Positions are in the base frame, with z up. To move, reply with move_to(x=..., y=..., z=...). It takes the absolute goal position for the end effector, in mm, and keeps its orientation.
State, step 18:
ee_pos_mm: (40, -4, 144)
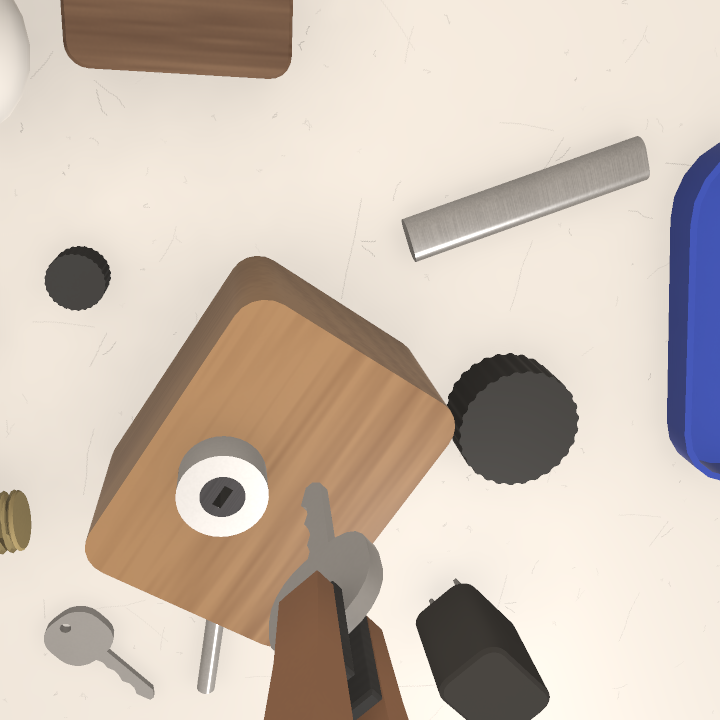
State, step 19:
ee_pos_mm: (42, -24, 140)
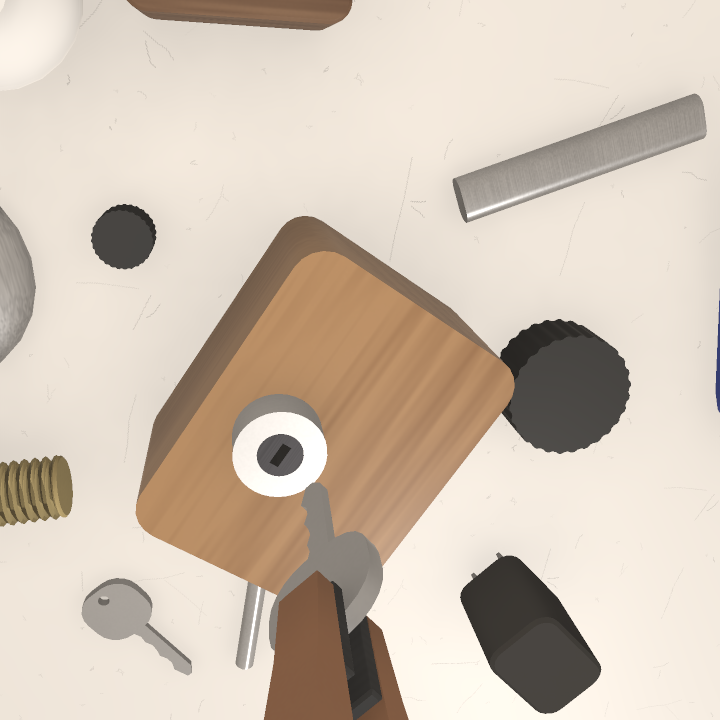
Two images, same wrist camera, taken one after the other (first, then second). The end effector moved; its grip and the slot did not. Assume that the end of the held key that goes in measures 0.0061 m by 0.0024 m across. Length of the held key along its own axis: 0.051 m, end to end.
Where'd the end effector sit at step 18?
(40, -4, 144)
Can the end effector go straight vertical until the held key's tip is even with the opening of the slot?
move_to(x=42, y=-24, z=109)
